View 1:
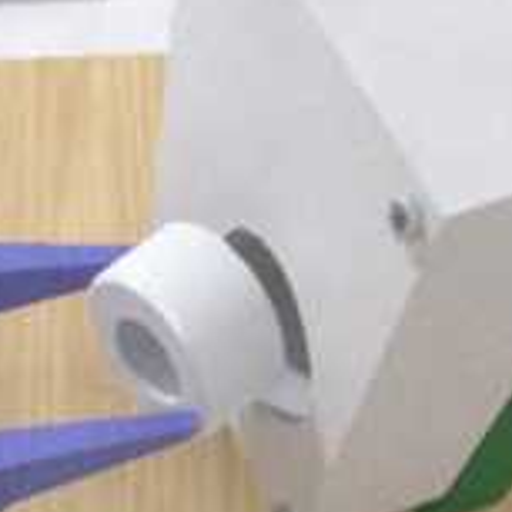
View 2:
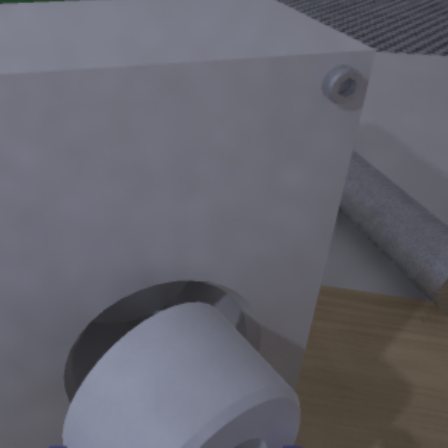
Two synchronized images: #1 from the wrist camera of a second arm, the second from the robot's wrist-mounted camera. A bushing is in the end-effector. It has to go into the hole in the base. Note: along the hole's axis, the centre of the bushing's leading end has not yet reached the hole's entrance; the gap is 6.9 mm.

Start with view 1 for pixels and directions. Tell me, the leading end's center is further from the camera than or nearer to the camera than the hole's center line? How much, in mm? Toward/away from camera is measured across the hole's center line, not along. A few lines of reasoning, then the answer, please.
View 1: leading end at (217, 309), hole at (260, 335)
View 2: leading end at (150, 385), hole at (164, 361)
Let g be the gap along the axis, d the offset away from view 1's camera, and s the offset downward in view 1
s ≈ -7.2 mm
In view 1 it looks 6.3 mm out along the axis: 0.93 g + 0.37 d + 0.01 s = 6.3
In view 2 it looks -4.1 mm across the axis (right is positive): -0.79 d + 0.61 s = -4.1
Solving: g = 7.0 mm, d = -0.4 mm
Final answer: nearer, 0.4 mm
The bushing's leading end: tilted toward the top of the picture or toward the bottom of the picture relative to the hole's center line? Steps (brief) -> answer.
Leading end at (217, 309)
10 mm back along its center line: (177, 339)
If it were straight, that would be at (168, 326)
The difference has a component of 15.1 px toward the bottom of the picture
At about 5.41 px/mm, that's 15.1 / 5.41 = 2.8 mm
Its tail end leans asin(2.8 / 10) = 16° that way, so its leading end points toward the top of the picture
Final answer: up
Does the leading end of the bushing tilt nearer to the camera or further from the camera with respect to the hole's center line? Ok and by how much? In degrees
further, 8 deg
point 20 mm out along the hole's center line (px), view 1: (163, 368)
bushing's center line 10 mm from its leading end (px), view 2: (188, 440)
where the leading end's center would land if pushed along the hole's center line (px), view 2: (137, 350)
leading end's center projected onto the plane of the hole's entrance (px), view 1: (251, 298)
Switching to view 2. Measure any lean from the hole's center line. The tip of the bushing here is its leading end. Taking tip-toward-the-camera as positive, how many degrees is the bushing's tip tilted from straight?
8 degrees
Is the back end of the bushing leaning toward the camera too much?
No
